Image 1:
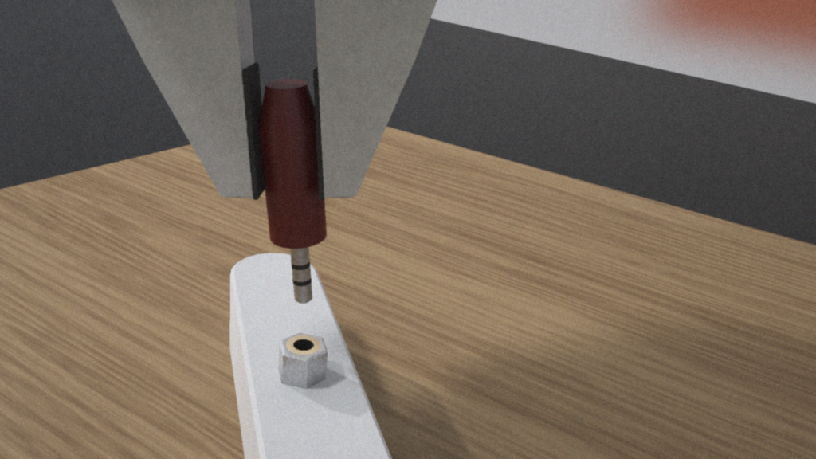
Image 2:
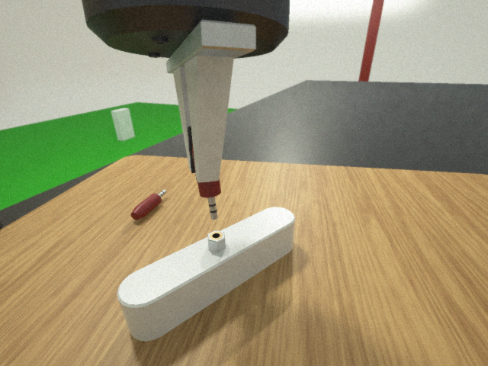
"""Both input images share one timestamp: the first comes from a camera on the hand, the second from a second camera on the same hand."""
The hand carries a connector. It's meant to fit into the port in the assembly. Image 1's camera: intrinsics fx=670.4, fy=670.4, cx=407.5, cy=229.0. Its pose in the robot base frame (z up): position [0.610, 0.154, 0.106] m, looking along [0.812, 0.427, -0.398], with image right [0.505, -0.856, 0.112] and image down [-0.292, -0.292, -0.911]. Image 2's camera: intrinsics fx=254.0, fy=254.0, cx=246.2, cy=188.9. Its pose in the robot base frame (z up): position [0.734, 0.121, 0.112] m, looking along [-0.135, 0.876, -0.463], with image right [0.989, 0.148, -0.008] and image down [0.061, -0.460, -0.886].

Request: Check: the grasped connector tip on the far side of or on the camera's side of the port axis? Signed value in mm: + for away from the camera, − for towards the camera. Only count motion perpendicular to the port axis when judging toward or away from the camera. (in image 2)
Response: 0.5

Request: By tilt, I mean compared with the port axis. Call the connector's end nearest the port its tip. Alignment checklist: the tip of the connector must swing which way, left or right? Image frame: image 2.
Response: left

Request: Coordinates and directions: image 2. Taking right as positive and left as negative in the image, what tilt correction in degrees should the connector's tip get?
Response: -4°

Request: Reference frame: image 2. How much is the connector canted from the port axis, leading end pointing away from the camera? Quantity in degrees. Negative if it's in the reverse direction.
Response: -6

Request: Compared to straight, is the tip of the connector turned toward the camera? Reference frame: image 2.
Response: Yes
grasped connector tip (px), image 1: [303, 300]
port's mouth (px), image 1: [303, 345]
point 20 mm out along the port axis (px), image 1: [308, 255]
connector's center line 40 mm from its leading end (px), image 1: [287, 96]
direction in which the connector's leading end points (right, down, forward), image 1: [0.00, 0.90, 0.44]
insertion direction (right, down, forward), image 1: [-0.11, 0.91, 0.40]
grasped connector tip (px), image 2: [214, 218]
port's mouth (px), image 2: [216, 235]
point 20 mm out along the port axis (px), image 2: [213, 202]
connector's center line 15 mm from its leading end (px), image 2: [210, 191]
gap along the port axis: 10.2 mm
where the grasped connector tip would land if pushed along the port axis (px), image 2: [215, 235]
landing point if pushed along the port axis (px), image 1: [301, 344]
